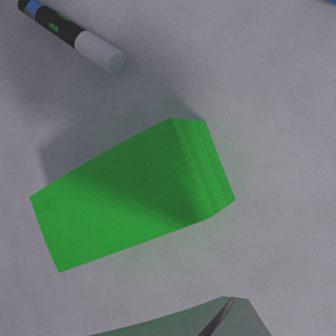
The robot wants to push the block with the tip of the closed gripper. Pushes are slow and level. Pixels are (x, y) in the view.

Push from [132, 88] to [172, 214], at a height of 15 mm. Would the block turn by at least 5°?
Yes.
